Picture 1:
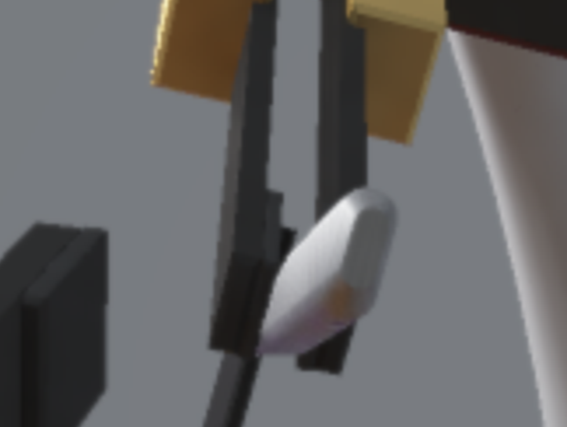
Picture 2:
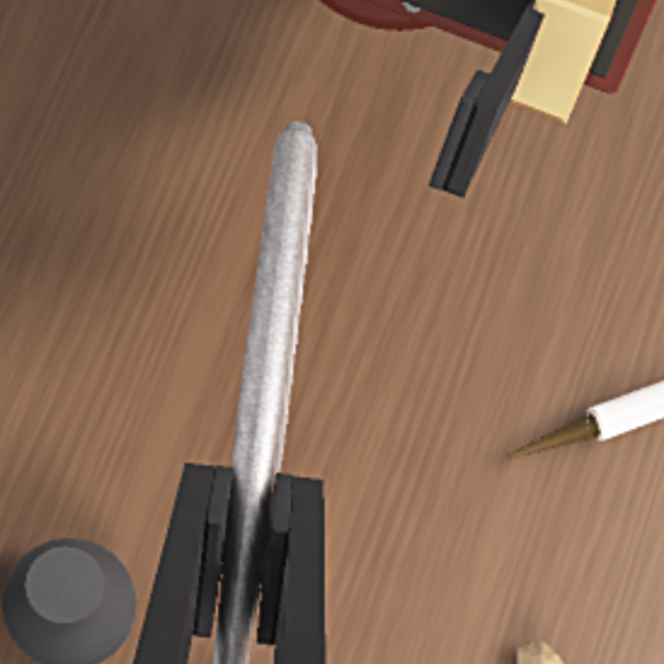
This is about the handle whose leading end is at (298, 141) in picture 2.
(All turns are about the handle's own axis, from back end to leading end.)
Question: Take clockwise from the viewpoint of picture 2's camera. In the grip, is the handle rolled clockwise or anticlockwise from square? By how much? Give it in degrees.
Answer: Anticlockwise, 4.9°

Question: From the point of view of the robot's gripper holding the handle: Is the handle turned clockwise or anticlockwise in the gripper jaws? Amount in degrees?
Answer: Anticlockwise, 4.9°

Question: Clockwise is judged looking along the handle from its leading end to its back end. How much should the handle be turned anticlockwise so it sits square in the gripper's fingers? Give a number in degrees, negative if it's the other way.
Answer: 4.9
